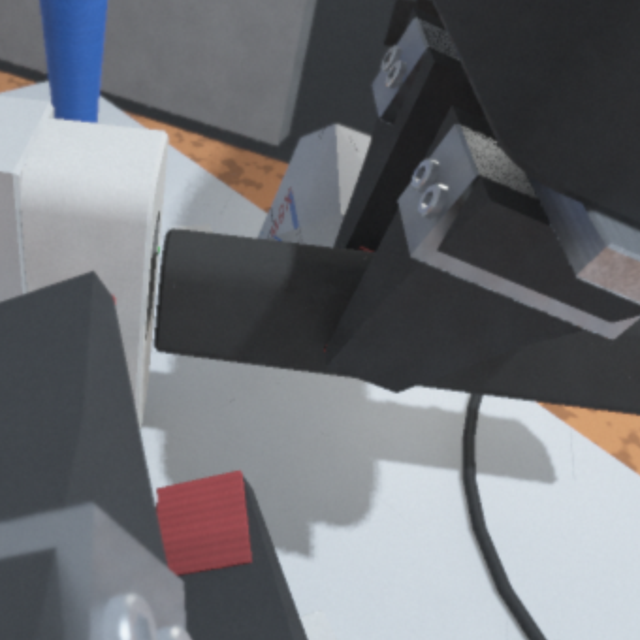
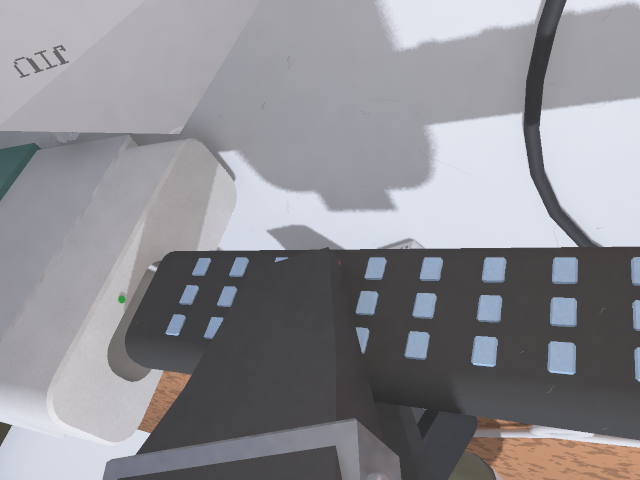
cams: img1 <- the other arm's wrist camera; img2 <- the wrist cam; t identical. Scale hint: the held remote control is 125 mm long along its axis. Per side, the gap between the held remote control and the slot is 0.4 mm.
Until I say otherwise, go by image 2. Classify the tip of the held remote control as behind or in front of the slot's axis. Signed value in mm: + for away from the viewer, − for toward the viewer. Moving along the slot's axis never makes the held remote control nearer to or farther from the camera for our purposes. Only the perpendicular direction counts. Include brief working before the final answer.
Image 2: leading end at (160, 307), slot at (149, 319)
Image 1: leading end at (159, 291), slot at (152, 278)
Let g be the gap along the axis, d the offset away from image 2's camera, and s the offset downward in image 2
s ≈ -3.4 mm
In image 2 it looks 2.5 mm out along the axis: 0.68 g + 0.73 d + 0.01 s = 2.5
In image 1 it looks 2.1 mm out along the axis: 1.0 g - 0.03 d - 0.05 s = 2.1
Solving: g = 2.0 mm, d = 1.6 mm
=> 1.6
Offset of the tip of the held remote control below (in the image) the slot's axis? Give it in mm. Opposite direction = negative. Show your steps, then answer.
Leading end at (160, 307), slot at (149, 319)
Gap along the axis ≈ 2.0 mm
Pushed straight in, it lands at (155, 307)
Its miss has a component of 12.5 px toward the top of the picture
Scale that way ≈ 3.7 px/mm
Offset = 12.5 / 3.7 = 3.4 mm
=> -3.4
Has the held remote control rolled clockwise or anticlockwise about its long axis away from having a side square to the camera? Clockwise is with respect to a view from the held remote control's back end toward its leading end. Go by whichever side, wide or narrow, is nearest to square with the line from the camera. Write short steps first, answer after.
Across its leading end, its midline runs from (136, 358) to (182, 261)
Square to the camera, that would run from (154, 363) to (166, 253)
So it's rolled about 25° clockwise
=> clockwise
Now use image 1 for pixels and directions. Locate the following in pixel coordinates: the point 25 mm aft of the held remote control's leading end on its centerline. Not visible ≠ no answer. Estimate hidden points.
(263, 305)
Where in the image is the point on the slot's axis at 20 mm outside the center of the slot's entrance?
(236, 289)
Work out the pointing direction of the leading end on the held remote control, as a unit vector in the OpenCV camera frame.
[-0.99, -0.13, 0.07]
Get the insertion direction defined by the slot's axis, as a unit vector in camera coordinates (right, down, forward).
[-0.99, -0.13, 0.07]
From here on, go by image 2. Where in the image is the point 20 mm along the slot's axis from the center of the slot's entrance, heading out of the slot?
(205, 323)
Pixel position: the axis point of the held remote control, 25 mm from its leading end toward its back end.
(232, 312)
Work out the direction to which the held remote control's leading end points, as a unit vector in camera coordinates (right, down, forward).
[-0.87, 0.02, 0.49]
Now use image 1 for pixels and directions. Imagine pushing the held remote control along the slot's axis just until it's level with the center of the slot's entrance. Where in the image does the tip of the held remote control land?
(151, 290)
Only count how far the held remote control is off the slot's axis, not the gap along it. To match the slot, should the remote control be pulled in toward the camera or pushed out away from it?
Pulled in
